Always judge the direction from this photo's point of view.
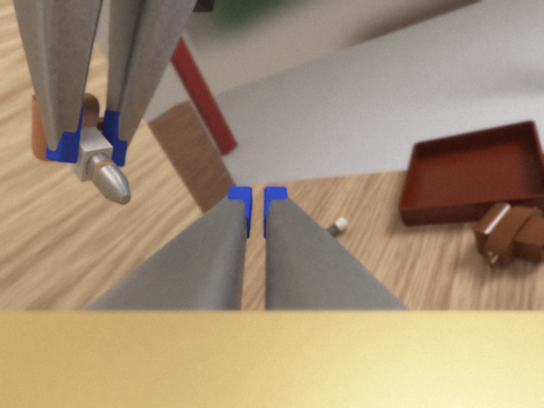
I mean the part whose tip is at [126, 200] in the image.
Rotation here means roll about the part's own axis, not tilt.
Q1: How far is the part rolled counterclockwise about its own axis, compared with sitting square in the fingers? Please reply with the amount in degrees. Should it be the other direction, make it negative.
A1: 19.2

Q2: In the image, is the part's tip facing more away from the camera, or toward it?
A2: toward

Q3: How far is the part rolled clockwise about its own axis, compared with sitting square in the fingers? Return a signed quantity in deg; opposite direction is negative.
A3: -19.2
